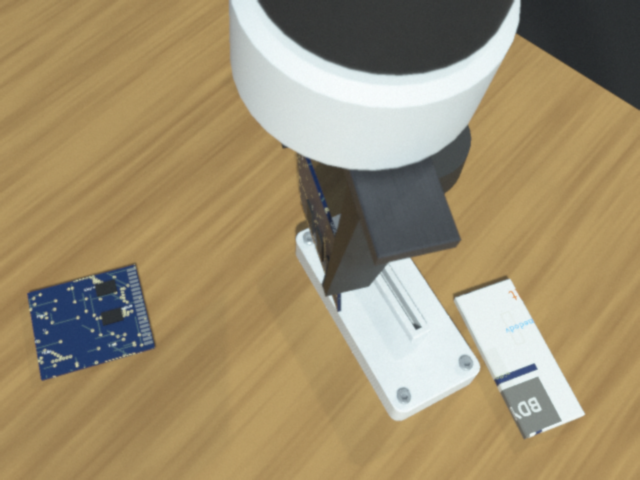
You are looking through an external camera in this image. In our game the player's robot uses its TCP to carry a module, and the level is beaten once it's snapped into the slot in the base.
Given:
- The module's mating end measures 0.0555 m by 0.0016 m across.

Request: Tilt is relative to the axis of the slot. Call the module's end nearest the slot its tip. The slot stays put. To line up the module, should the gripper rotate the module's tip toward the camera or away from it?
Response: Rotate the tip 6° away from the camera.
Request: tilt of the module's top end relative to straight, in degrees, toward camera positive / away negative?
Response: -6°
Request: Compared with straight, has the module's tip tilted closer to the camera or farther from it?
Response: Closer to the camera.
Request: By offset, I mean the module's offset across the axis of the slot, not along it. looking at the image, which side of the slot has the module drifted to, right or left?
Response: left
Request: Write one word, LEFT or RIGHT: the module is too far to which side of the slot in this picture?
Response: LEFT
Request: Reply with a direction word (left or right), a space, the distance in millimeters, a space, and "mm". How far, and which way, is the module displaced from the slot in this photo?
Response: left 27.5 mm
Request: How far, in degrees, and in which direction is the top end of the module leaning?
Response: 5° to the left
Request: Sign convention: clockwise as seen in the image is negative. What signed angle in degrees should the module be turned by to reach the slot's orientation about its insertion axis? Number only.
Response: 13
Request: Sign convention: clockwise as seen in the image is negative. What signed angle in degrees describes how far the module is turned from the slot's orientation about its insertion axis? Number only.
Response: -13
